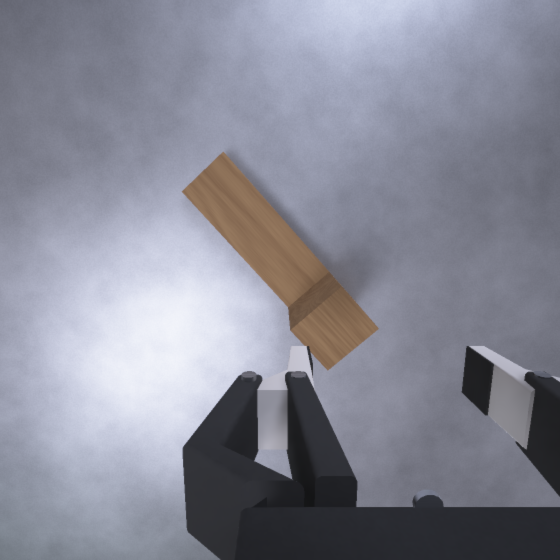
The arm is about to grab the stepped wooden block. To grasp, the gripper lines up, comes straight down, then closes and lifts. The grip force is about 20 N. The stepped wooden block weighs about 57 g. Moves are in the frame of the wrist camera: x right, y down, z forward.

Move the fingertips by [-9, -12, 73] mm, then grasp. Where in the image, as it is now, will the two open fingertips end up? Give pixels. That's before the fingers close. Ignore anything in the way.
[284, 318] and [385, 318]

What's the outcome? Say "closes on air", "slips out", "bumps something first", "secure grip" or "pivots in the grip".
secure grip

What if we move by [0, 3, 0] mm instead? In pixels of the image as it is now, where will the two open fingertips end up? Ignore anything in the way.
[308, 377] and [463, 376]
